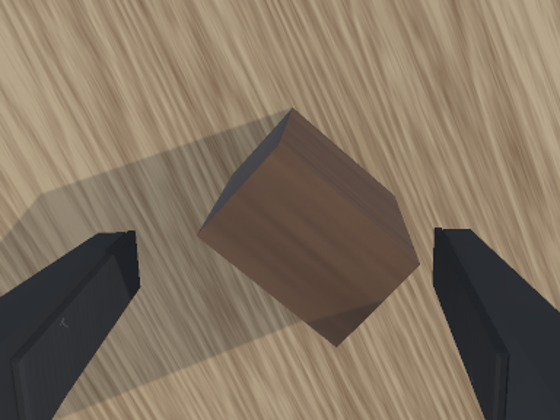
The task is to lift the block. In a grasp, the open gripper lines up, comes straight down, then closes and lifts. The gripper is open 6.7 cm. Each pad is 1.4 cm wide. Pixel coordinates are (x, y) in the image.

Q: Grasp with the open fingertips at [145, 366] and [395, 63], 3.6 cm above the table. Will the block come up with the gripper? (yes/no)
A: no
